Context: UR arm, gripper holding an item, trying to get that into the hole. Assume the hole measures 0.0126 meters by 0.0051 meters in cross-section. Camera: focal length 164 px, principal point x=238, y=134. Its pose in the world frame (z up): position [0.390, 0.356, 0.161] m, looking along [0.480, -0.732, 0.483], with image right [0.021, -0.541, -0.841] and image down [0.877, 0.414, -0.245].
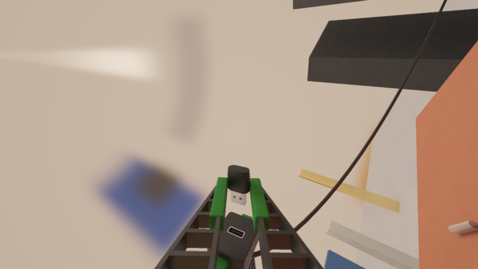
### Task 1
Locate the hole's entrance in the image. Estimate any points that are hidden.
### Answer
x=236, y=232
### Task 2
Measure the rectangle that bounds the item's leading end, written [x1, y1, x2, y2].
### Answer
[230, 198, 246, 206]
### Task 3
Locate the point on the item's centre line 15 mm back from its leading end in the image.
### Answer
x=238, y=185
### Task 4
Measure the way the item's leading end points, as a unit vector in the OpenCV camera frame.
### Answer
[0.01, 0.96, 0.28]
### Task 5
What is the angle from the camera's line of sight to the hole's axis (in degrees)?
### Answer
43
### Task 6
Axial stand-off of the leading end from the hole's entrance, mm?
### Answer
27.1 mm
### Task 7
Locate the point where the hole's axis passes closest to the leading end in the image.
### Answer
x=237, y=204
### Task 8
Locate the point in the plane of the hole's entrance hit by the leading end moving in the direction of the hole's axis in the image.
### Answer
x=237, y=229
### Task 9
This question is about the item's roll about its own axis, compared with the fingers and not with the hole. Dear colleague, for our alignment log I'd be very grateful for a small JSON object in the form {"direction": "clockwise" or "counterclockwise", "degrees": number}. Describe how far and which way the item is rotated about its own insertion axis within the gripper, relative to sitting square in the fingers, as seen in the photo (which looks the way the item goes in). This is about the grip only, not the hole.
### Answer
{"direction": "clockwise", "degrees": 26}
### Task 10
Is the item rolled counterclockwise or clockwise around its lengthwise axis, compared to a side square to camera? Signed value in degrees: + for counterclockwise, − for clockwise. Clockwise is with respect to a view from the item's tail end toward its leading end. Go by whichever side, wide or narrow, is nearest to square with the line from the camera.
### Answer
-26
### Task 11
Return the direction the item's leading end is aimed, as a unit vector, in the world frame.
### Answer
[0.98, 0.19, -0.10]
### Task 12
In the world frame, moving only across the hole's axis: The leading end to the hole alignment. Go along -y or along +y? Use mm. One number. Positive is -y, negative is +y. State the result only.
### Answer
-3.0
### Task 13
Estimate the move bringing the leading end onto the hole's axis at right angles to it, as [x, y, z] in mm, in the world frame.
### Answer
[-0.7, 3.0, -0.4]
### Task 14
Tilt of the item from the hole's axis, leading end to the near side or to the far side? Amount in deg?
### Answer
1° to the far side
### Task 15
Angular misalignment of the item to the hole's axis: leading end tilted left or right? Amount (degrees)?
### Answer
2° right
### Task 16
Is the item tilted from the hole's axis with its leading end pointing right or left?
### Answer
Right
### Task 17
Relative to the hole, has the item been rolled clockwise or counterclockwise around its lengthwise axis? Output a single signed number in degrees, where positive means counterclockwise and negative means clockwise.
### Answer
0
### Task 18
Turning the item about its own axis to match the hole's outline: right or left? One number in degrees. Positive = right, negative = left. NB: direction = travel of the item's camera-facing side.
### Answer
0
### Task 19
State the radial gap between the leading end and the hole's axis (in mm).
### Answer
3.1
